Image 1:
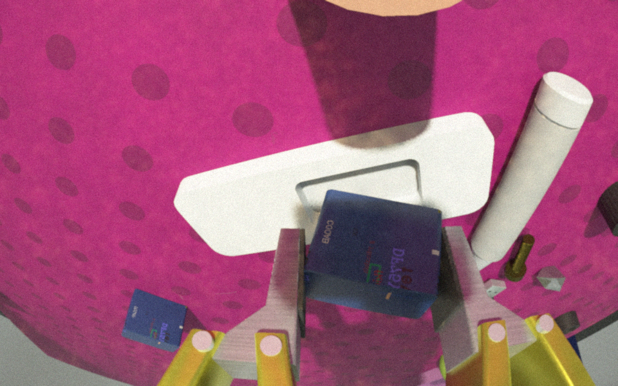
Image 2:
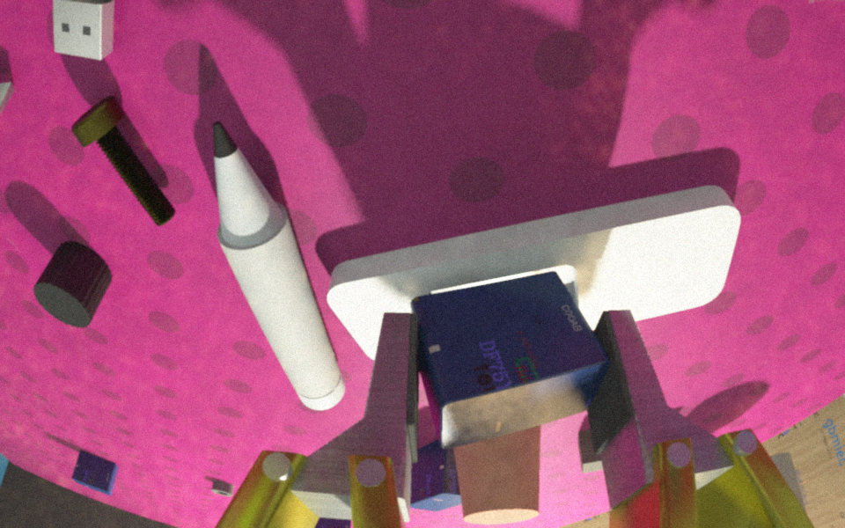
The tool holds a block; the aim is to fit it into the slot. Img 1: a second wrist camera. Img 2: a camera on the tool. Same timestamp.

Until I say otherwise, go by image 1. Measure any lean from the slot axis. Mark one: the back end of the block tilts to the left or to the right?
left

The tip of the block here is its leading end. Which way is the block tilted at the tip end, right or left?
Right

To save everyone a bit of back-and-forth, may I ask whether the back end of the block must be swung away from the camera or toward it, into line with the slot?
Toward

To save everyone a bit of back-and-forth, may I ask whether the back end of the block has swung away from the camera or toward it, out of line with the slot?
Away

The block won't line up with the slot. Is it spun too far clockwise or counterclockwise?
It's spun 17° too far clockwise.

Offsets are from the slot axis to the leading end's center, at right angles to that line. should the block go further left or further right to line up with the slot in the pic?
further left

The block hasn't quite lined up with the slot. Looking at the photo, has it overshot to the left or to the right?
It has overshot to the right.

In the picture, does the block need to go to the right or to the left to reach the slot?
It needs to go to the left.

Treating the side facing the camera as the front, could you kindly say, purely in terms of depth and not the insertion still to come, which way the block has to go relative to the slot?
Toward the front

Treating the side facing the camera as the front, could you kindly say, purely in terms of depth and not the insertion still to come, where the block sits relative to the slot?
Behind it
